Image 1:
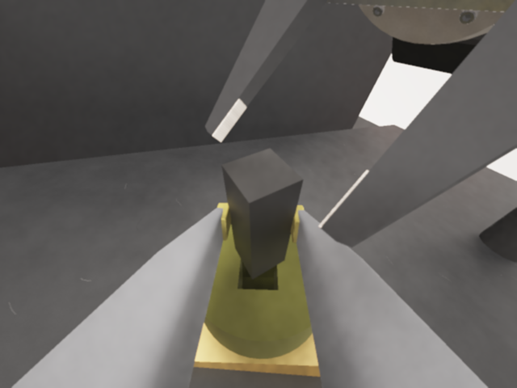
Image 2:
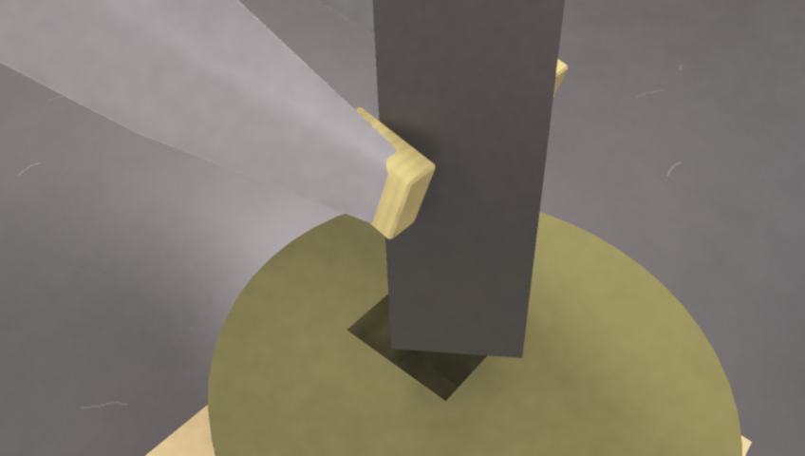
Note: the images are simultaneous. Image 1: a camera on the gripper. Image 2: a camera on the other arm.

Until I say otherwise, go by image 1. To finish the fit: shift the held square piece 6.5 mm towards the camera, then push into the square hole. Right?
No. Swing the held square piece's rear end 8° away from the camera, pivoting on its leading end. Roll it 32° clockwise, as seen from its rear end. Then make that move, and guide it straight in.
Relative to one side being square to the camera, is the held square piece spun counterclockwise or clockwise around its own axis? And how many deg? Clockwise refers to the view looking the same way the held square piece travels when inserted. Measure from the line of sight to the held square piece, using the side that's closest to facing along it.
Counterclockwise, 32°
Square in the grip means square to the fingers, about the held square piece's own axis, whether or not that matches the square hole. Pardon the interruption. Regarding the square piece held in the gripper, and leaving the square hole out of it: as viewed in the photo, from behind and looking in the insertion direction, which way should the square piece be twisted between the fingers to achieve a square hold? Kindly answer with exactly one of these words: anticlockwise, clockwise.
clockwise
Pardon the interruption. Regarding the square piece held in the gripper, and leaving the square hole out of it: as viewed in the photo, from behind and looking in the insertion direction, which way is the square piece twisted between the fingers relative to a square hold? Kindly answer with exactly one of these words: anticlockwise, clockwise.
anticlockwise
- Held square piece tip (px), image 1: (259,254)
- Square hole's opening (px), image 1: (258,270)
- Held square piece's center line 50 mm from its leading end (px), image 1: (260,216)
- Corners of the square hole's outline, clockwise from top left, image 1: (241,253), (276,254), (278,290), (237,289)
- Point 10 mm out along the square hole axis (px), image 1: (258,263)
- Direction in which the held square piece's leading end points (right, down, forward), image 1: [-0.01, 0.68, 0.73]
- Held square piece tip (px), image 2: (459,307)
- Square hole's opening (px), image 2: (432,326)
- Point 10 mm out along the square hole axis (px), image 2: (437,300)
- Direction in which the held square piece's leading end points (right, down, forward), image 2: [0.03, 0.78, 0.62]
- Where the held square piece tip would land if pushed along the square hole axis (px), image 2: (452,341)
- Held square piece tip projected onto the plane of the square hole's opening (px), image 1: (259,263)
